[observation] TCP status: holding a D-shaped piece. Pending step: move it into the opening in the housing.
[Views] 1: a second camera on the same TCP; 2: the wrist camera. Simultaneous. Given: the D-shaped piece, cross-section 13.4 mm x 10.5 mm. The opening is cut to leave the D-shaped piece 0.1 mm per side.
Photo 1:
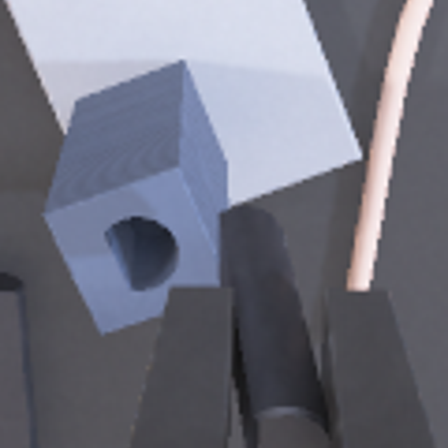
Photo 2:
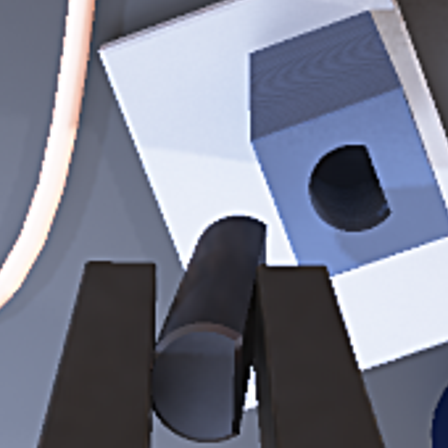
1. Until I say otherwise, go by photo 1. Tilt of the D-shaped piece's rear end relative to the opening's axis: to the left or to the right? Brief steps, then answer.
Tip at (242, 240)
50 mm back along its center line: (279, 436)
If it were straight, that would be at (252, 405)
The difference has a component of 29.6 px to the right
At about 8.0 px/mm, that's 29.6 / 8.0 = 3.7 mm
Its rear end leans asin(3.7 / 50) = 4° that way, so its tip points to the left
Final answer: Right

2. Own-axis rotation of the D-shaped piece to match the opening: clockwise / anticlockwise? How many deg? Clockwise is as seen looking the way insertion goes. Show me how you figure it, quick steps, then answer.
Across its tip, its midline runs from (213, 241) to (270, 239)
Matched to the opening, that would run from (215, 250) to (269, 230)
So it's rolled about 22° clockwise
Final answer: Anticlockwise, 22°

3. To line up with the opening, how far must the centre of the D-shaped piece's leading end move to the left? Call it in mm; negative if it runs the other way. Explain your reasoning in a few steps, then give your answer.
Tip at (242, 240), opening at (138, 254)
Gap along the axis ≈ 11.0 mm
Pushed straight in, it lands at (240, 213)
Its miss has a component of 101.1 px to the right
Scale that way ≈ 6.06 px/mm
Offset = 101.1 / 6.06 = 16.7 mm
Final answer: 16.7

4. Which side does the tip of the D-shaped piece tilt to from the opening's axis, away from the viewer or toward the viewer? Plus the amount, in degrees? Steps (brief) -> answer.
Tip at (242, 240)
50 mm back along its center line: (279, 436)
If it were straight, that would be at (252, 405)
The difference has a component of 32.1 px away from the viewer
At about 6.71 px/mm, that's 32.1 / 6.71 = 4.8 mm
Its rear end leans asin(4.8 / 50) = 6° that way, so its tip points toward the viewer
Final answer: Toward, 6°

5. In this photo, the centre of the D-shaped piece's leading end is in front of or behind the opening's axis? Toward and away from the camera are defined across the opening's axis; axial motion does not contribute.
In front

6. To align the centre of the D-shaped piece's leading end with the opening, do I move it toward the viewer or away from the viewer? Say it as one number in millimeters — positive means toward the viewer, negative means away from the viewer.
-8.0

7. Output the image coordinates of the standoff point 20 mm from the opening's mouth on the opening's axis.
(132, 309)

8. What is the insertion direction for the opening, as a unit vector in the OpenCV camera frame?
[-0.04, -0.25, 0.97]

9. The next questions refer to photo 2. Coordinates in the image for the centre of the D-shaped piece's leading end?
(239, 259)

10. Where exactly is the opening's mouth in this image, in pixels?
(354, 188)

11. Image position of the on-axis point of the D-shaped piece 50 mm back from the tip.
(207, 375)

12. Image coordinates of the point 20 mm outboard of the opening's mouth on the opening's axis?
(364, 233)

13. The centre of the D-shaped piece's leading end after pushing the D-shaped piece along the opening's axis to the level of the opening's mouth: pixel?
(239, 233)
